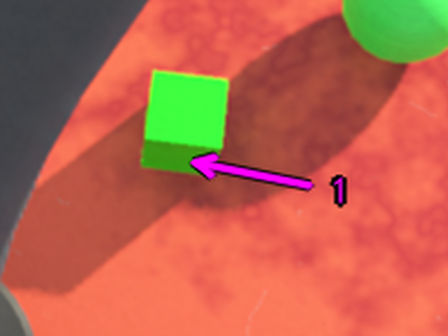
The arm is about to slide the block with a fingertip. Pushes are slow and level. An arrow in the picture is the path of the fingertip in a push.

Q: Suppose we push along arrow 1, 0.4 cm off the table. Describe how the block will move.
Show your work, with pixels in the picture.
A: The push goes from (309, 185) to (195, 162).
In the picture, it goes mostly left.
The center of mass is at (183, 124). Projected to the push's height, it's at (180, 134).
The push's line passes below the center of mass.
Pushing left, below the center of mass, turns it clockwise.
Answer: It slides, and turns clockwise by about 35° (seen from above).
